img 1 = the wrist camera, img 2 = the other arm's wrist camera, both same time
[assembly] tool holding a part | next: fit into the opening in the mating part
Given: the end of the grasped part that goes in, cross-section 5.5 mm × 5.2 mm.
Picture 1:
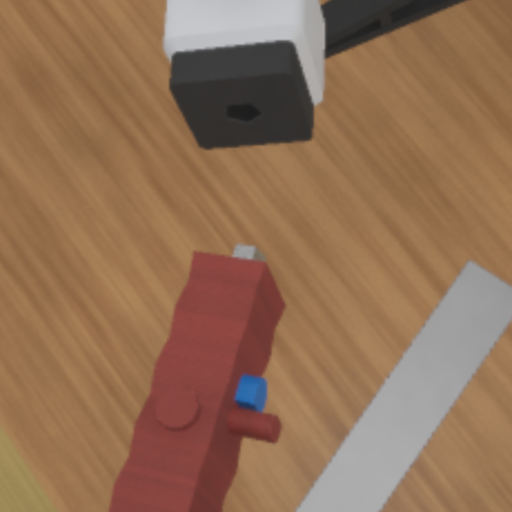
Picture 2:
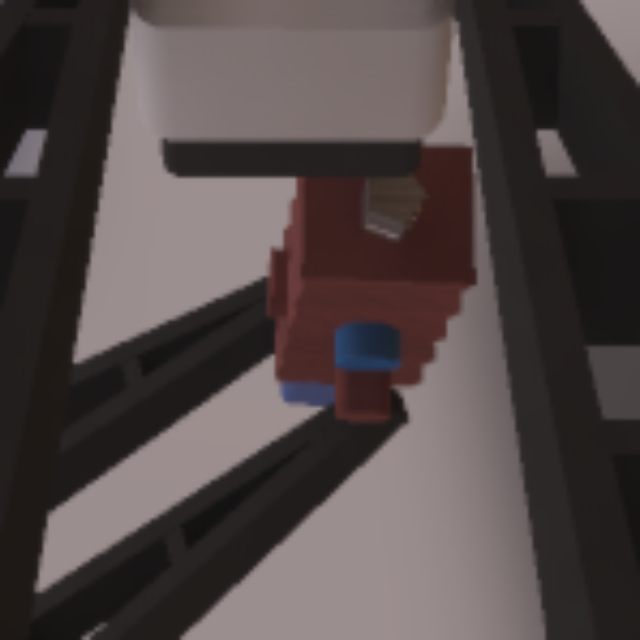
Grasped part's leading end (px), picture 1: [249, 252]
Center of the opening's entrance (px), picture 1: [243, 113]
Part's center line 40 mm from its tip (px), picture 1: [175, 486]
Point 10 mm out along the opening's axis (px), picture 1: [239, 168]
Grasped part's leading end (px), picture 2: [395, 193]
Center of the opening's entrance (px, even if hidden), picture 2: [292, 63]
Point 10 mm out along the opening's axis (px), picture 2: [292, 129]
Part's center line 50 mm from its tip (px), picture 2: [344, 332]
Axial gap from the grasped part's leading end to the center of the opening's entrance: 20.4 mm
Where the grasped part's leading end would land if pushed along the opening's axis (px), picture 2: [404, 63]
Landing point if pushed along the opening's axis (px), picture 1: [255, 142]

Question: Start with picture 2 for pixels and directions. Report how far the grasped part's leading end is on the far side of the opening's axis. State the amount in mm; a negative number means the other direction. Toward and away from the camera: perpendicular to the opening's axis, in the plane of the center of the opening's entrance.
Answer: 0.4

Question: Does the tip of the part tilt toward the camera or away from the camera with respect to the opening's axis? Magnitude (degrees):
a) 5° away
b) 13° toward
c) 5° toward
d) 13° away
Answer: b

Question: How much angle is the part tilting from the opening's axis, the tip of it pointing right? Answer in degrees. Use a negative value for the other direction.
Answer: 4

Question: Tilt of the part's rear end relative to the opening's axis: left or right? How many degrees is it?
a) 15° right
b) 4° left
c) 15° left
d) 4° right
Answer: b

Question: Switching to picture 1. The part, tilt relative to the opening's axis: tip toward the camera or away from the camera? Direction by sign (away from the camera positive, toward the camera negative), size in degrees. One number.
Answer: 0
